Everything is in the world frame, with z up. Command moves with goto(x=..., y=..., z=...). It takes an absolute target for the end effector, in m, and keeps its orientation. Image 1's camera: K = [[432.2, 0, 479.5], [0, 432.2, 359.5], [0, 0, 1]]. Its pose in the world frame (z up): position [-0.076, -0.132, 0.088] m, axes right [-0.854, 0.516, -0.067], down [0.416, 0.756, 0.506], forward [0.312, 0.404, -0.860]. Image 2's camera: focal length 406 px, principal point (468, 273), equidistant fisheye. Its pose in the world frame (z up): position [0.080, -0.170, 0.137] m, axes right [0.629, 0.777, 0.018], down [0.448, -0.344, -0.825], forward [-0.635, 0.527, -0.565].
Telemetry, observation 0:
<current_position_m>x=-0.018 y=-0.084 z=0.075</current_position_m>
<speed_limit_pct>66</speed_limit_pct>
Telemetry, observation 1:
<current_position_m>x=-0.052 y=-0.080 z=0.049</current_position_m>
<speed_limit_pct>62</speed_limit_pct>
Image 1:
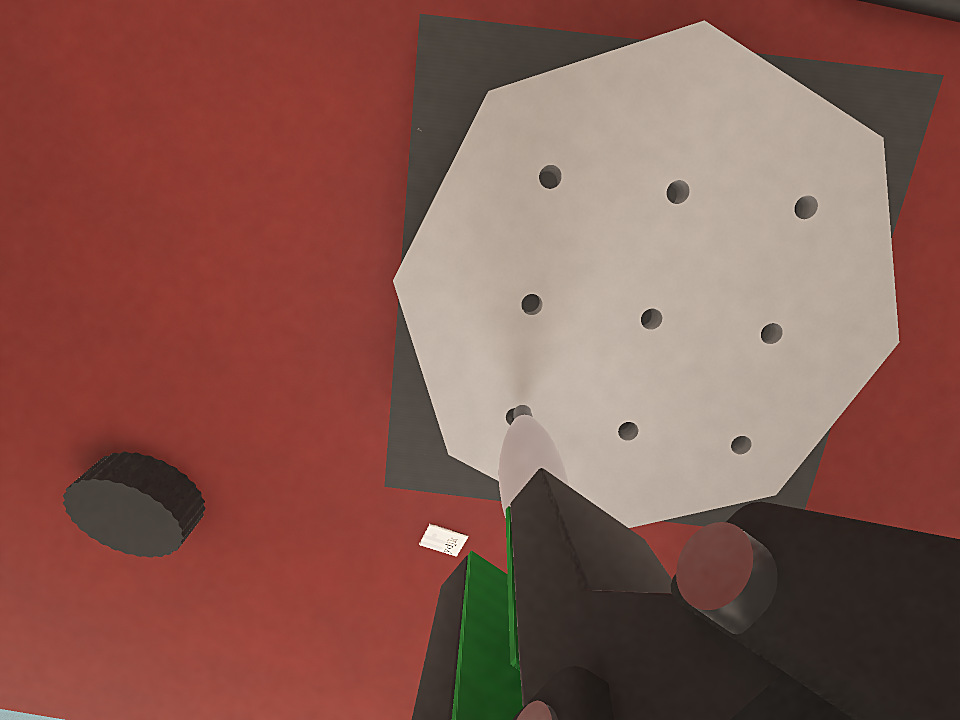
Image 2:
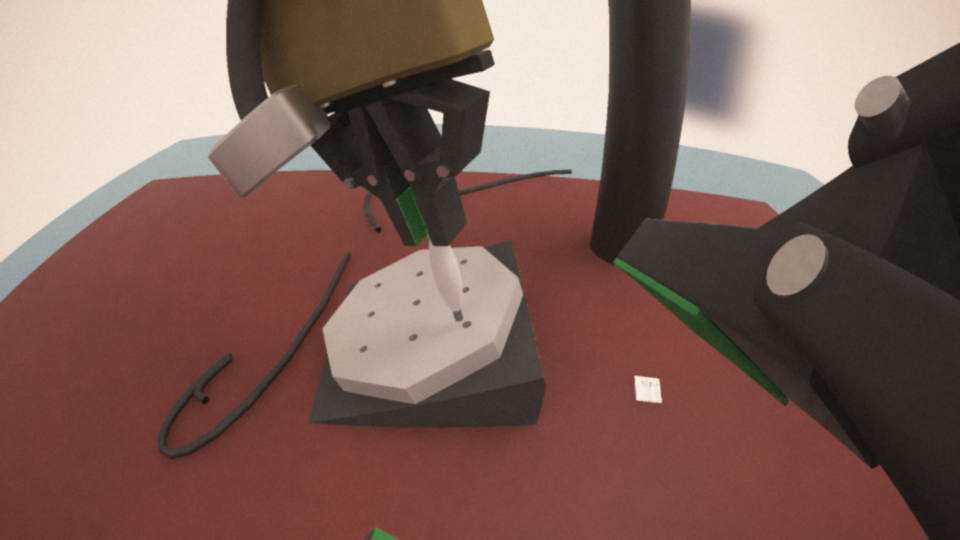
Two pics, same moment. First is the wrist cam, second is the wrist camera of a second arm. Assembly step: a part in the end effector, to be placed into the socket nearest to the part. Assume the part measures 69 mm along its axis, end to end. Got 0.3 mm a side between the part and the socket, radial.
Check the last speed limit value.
62%
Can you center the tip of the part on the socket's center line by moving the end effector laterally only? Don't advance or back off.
goto(x=-0.049, y=-0.078, z=0.050)
